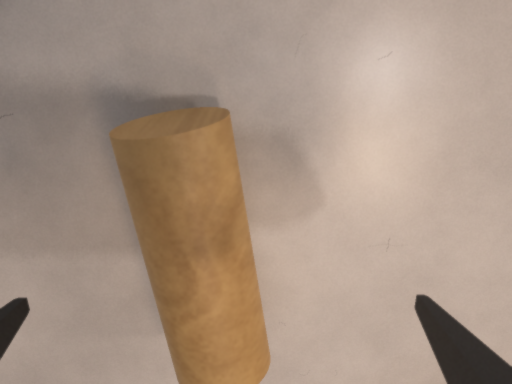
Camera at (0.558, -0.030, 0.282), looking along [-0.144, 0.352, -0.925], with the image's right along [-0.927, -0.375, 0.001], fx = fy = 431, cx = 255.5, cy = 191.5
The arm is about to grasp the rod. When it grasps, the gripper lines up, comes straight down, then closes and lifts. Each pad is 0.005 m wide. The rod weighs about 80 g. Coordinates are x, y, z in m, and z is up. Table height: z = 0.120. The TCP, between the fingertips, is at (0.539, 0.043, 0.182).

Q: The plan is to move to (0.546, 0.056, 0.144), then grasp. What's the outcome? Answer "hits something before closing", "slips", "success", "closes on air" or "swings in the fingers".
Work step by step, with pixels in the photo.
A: Open fingertips: (52, 260) and (345, 258)
Their height above the table: 0.024 m
Way in: clear.
The fingers overlap it by 0.017 m from their tips.
Width at the pads: 0.040 m
Once gripped, the pads press on it about 15° from head-on.
Weight: about 80 g
Center of mass: (200, 256), 0.002 m horizontally from the middle of where it's gripped
The pads can hold that.
Answer: success

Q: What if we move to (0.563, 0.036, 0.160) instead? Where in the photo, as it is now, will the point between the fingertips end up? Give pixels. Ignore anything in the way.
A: (163, 218)

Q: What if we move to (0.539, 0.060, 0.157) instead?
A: (210, 296)

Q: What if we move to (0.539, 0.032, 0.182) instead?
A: (234, 273)
